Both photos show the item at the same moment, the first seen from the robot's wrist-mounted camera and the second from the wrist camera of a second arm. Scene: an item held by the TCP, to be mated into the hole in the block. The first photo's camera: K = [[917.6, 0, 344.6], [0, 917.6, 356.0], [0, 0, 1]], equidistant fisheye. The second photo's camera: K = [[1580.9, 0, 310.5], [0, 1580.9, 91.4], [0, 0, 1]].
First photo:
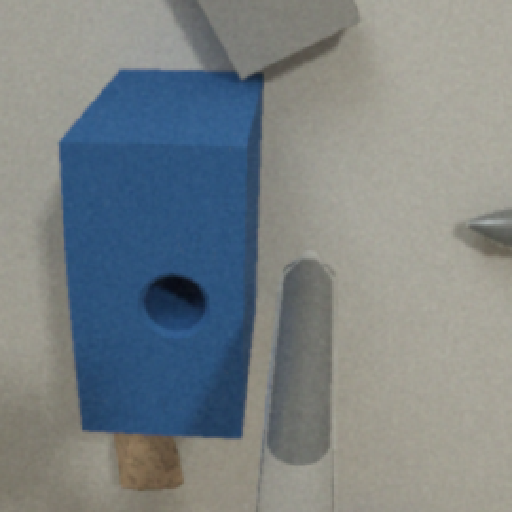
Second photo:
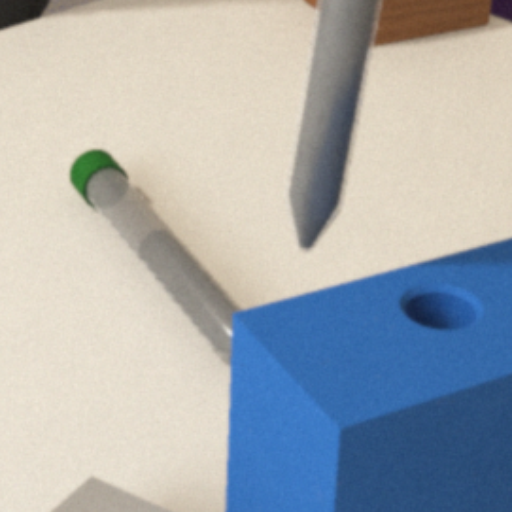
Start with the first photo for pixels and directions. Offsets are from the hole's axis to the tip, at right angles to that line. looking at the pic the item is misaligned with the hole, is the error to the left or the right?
to the right

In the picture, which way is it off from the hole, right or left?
right

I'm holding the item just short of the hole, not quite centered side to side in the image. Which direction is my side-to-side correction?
Leftward.

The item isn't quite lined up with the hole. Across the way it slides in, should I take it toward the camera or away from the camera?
away

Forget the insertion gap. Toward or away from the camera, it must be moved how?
Away from the camera

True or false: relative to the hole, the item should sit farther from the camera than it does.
True

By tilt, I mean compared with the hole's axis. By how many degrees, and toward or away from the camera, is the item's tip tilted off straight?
6 degrees, toward the camera.

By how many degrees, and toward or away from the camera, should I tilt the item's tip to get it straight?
6 degrees, away from the camera.

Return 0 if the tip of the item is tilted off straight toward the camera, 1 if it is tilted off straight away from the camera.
0
